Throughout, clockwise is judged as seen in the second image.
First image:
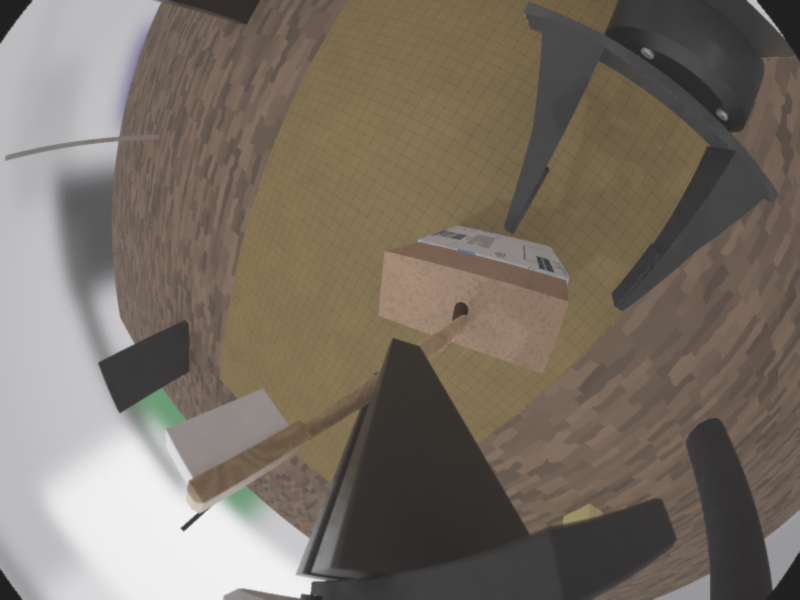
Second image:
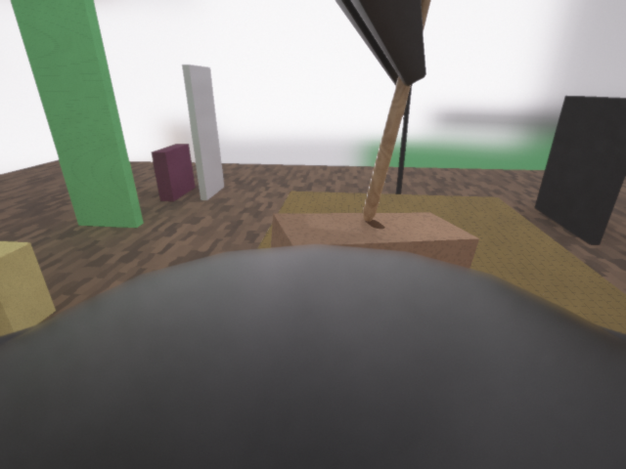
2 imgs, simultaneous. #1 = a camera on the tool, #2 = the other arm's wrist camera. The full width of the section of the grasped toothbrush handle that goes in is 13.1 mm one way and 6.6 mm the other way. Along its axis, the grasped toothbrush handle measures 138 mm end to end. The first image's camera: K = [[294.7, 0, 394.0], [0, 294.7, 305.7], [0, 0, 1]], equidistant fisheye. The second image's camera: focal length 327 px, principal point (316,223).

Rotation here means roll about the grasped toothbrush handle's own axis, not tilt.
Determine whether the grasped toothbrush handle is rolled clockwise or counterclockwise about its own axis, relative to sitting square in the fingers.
Clockwise
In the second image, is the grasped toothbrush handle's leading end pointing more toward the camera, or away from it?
Away
